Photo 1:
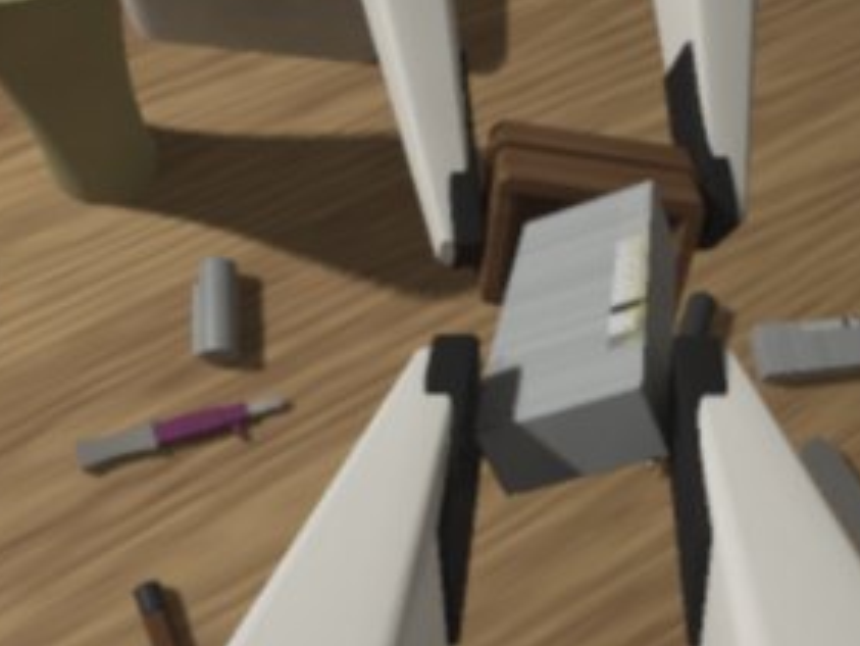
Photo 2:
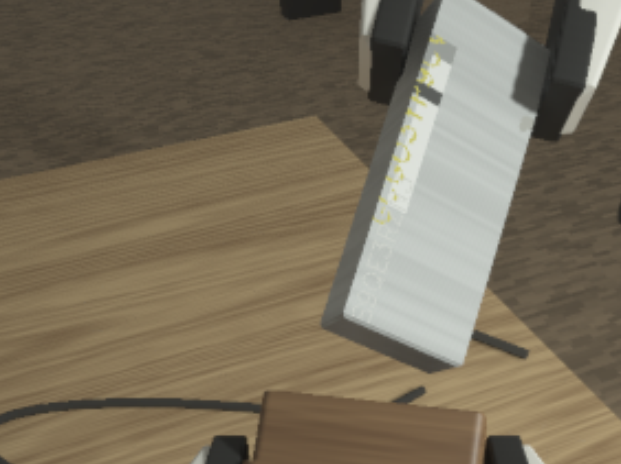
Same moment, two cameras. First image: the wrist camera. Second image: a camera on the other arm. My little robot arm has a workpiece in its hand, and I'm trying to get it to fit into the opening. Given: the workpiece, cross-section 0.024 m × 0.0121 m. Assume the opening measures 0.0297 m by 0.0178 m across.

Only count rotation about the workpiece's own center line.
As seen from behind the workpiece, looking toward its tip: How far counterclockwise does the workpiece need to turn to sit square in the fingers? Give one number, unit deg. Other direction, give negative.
-22
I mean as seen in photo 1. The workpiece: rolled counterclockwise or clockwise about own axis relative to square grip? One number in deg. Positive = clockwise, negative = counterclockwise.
-22
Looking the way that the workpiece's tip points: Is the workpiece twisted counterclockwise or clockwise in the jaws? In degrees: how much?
counterclockwise, 22°
